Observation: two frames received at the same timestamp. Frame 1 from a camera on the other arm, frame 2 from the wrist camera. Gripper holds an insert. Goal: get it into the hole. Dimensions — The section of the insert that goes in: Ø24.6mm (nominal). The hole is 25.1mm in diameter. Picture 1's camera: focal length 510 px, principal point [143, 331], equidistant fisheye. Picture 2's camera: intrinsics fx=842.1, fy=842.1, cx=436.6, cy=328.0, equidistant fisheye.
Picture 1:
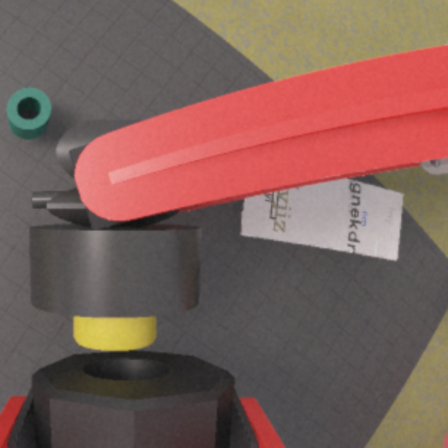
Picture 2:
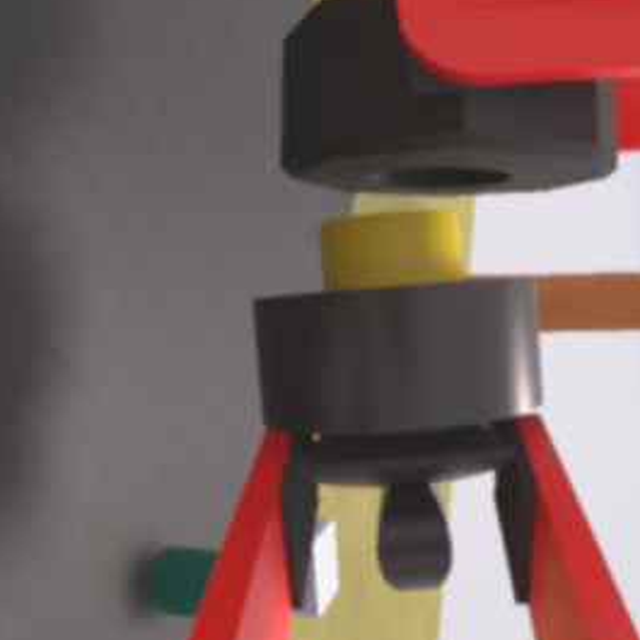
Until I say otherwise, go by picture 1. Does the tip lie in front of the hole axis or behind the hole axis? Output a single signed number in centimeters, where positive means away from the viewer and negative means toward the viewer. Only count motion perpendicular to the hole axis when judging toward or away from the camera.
0.88
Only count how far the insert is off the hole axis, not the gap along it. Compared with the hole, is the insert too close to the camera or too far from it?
Too far
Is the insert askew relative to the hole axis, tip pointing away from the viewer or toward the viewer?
Away
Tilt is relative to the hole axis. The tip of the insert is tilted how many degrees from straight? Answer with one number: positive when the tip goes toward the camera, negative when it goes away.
-3.8°
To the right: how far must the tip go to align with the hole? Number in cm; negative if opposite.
0.33
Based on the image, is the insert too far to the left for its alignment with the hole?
Yes
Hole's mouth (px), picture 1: [126, 368]
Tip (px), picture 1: [115, 339]
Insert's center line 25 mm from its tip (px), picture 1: [115, 256]
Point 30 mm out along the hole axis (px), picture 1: [127, 262]
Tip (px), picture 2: [388, 219]
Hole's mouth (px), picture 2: [438, 178]
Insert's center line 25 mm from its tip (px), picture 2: [399, 360]
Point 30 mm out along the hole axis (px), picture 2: [440, 353]
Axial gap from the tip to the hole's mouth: 0.66 cm
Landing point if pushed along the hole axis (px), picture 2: [388, 182]
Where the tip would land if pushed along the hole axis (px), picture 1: [115, 360]
